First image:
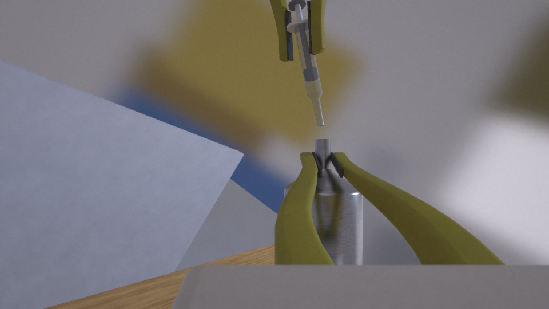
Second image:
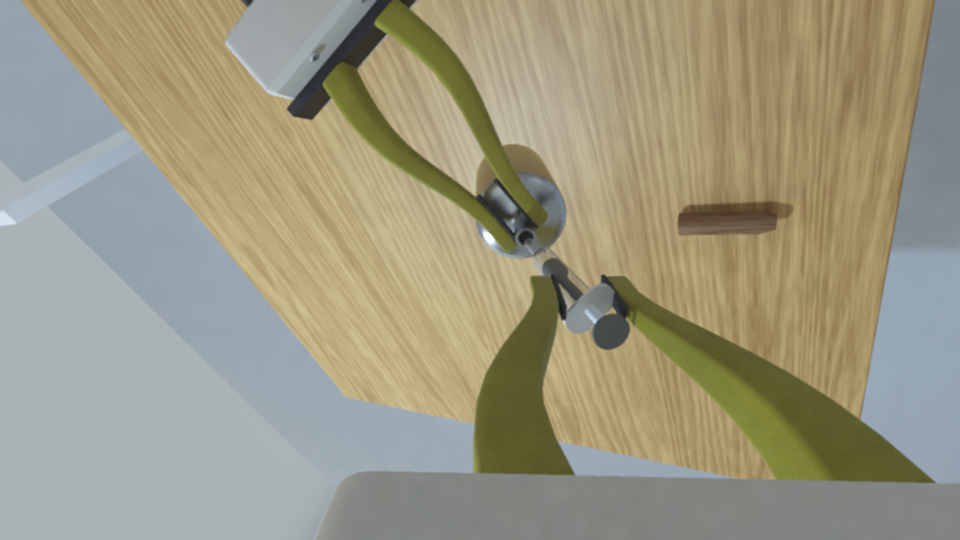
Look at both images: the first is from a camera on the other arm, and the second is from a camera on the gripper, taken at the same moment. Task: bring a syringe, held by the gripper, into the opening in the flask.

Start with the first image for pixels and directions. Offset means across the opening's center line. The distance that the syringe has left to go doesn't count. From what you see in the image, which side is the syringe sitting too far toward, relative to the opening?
The left
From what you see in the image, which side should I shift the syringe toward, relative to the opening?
The right
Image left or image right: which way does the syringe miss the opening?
Image left
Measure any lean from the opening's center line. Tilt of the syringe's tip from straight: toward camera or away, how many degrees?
Toward, 5°
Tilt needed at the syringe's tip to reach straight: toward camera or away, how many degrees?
Away, 5°
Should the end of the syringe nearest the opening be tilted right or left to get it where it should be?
left
